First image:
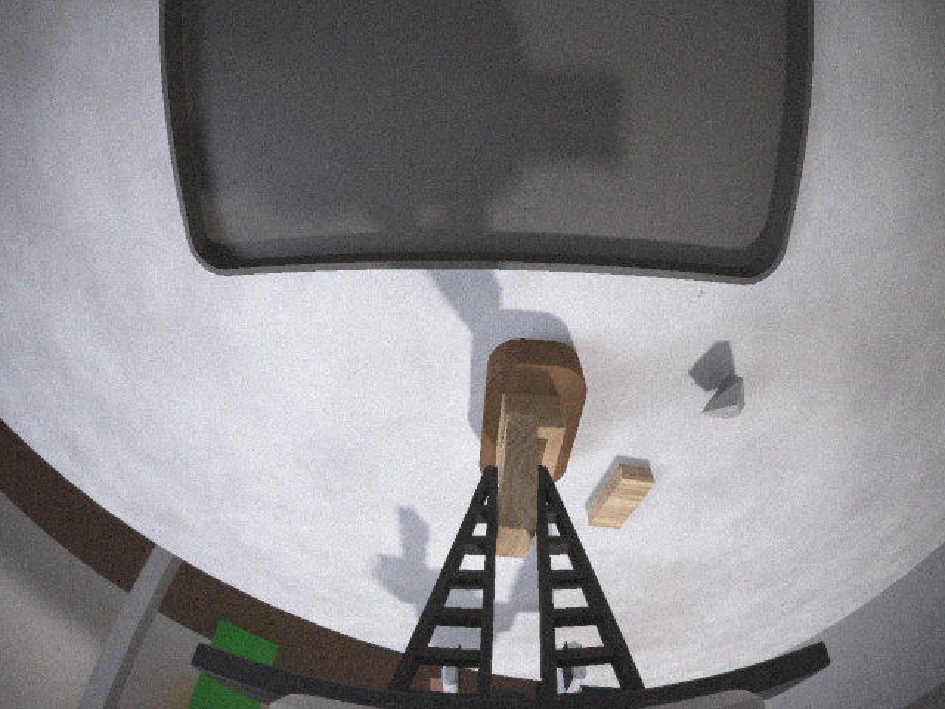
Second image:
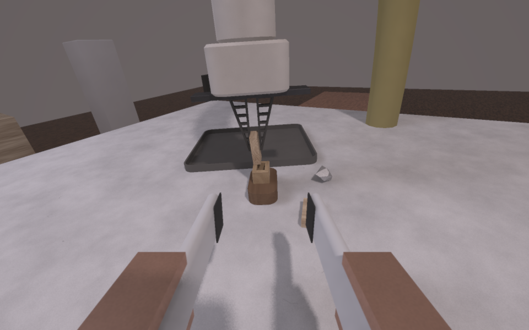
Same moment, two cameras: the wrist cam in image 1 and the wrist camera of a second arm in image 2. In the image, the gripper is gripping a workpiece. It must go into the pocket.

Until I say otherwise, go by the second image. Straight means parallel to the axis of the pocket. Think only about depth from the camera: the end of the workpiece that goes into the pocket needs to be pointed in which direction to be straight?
Toward the camera
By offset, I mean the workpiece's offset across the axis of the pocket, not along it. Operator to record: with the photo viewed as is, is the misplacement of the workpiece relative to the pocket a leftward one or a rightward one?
Leftward
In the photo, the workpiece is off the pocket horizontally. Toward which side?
The left side
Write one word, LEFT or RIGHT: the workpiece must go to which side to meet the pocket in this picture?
RIGHT
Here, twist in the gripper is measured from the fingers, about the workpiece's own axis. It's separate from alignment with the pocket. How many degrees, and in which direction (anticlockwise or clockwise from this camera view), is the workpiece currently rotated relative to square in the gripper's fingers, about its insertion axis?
6.1°, clockwise
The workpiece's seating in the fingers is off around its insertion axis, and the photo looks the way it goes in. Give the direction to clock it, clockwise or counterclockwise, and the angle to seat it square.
counterclockwise, 6.1°
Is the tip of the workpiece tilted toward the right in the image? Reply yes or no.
yes
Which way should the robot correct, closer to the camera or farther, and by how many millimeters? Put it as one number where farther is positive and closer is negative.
-12.4 mm
